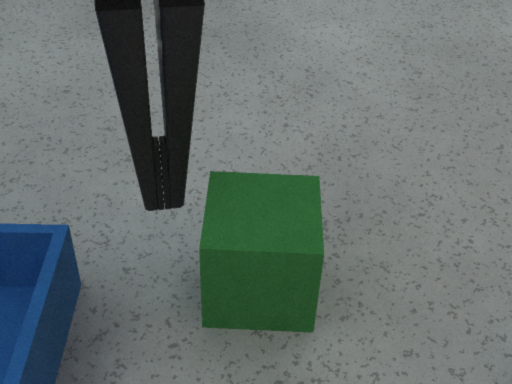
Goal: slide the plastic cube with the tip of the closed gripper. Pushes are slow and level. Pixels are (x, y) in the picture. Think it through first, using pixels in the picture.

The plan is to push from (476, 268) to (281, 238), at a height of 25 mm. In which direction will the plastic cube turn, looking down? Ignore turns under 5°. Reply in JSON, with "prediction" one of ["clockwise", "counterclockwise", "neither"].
Center of mass: (261, 251)
The line of the push goes through the center of mass.
That leaves almost no lever to turn it.
Answer: {"prediction": "neither"}
